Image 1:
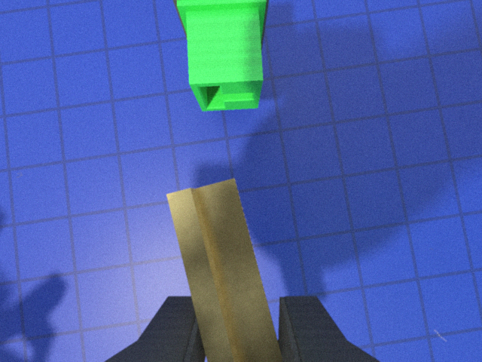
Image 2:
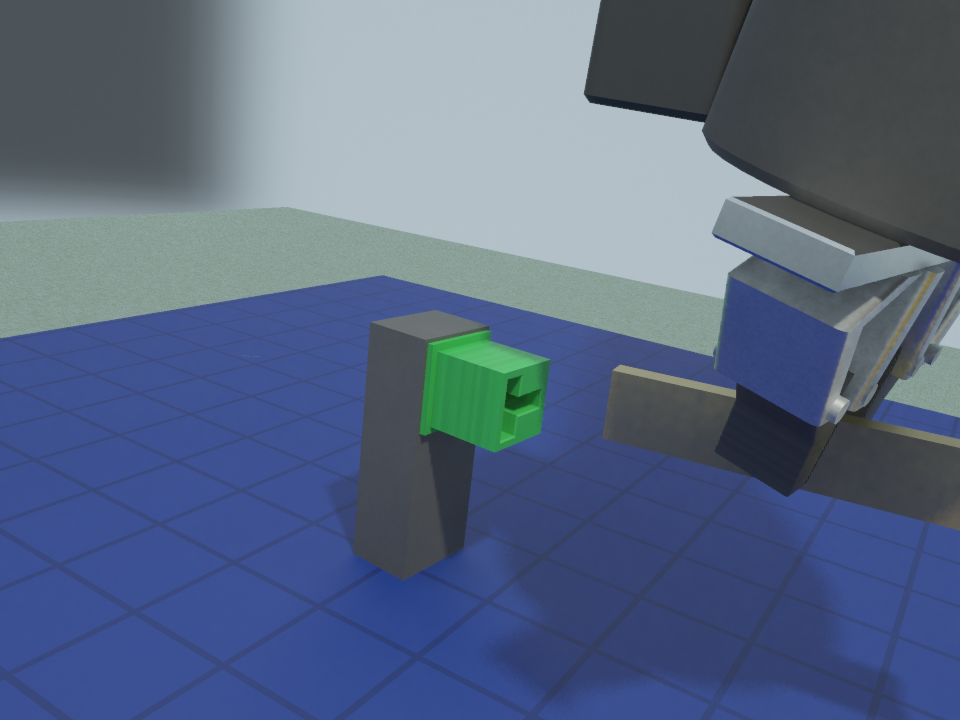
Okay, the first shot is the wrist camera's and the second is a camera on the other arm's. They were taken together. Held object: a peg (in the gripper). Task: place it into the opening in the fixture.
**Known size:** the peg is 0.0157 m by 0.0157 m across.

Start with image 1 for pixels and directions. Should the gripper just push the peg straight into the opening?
Not yet. Swing the peg's tail end 12 deg to the left, pivoting on its leading end. Move the peg 8 mm to the right and 12 mm away from the viewer. Then slide it straight in.
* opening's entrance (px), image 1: (228, 97)
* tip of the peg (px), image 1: (205, 186)
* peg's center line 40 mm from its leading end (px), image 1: (245, 340)
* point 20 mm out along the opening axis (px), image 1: (231, 158)
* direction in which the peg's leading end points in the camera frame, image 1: [-0.26, -0.96, 0.06]
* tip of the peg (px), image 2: (617, 395)
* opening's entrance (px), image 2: (523, 404)
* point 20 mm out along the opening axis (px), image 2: (590, 428)
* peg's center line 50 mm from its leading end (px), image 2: (855, 451)
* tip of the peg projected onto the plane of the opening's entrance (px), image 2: (513, 362)
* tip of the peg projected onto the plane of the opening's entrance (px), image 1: (200, 79)
